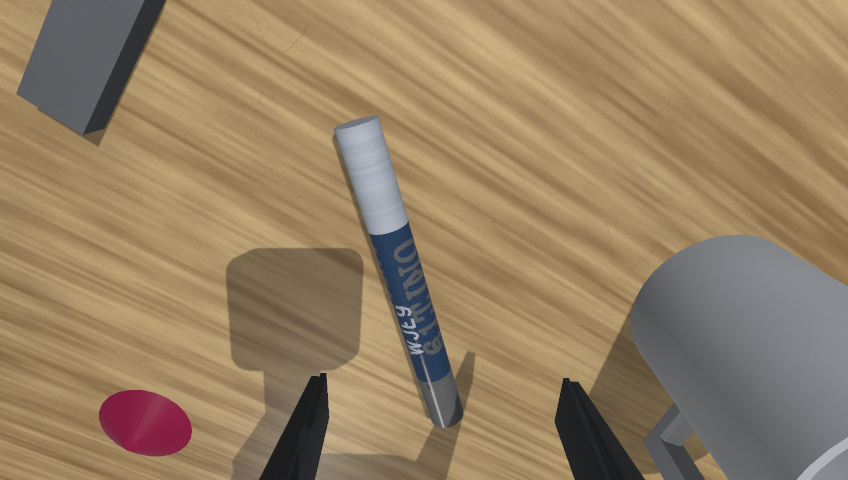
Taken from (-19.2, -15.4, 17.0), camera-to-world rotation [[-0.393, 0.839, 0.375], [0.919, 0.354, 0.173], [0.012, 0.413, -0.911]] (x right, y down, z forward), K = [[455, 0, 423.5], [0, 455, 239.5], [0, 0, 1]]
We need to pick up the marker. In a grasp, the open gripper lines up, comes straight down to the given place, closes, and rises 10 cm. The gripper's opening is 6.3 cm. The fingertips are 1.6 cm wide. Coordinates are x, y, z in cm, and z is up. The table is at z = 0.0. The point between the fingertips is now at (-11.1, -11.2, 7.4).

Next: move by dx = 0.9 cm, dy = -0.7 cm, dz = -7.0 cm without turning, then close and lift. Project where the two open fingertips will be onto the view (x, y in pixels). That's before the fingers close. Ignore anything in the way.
(336, 283) and (486, 287)

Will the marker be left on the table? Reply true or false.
false

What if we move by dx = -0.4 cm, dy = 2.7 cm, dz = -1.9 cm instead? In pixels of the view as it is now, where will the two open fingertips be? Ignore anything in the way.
(423, 369) and (620, 373)

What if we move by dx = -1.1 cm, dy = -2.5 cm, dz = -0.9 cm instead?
(257, 316) and (488, 321)
